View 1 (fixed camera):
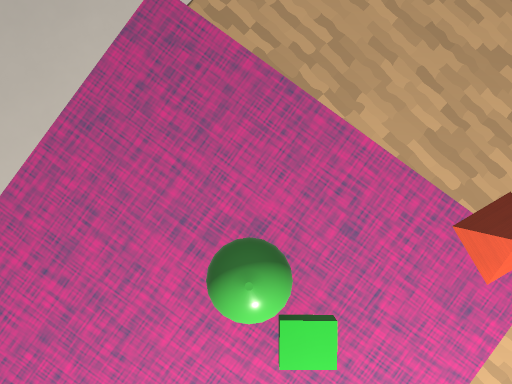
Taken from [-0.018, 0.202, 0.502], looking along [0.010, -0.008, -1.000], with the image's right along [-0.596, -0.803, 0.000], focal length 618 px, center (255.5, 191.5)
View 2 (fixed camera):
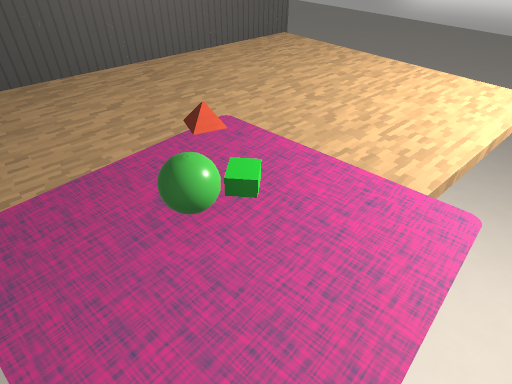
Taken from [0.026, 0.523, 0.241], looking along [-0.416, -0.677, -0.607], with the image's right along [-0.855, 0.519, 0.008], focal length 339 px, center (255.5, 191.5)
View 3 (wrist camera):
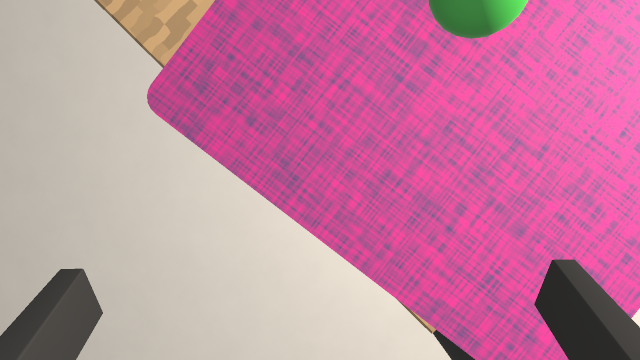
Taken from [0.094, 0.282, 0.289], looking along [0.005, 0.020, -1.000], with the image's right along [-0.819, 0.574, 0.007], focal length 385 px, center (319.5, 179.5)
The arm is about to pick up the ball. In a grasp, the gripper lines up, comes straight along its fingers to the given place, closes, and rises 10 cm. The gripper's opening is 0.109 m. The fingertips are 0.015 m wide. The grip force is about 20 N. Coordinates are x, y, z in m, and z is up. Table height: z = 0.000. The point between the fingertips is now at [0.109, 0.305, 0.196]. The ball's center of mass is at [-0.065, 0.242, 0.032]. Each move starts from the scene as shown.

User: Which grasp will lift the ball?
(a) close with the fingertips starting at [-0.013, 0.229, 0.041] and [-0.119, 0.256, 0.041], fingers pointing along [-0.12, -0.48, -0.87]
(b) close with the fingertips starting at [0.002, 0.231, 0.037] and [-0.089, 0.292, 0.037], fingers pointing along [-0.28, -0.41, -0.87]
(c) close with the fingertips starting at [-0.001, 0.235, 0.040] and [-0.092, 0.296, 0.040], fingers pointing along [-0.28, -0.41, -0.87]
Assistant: (a)

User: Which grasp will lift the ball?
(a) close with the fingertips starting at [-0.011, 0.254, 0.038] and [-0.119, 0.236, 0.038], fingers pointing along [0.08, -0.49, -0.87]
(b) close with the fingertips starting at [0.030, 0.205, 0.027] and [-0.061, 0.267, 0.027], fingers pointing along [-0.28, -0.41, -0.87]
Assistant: (a)

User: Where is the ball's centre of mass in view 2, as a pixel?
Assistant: [189, 183]
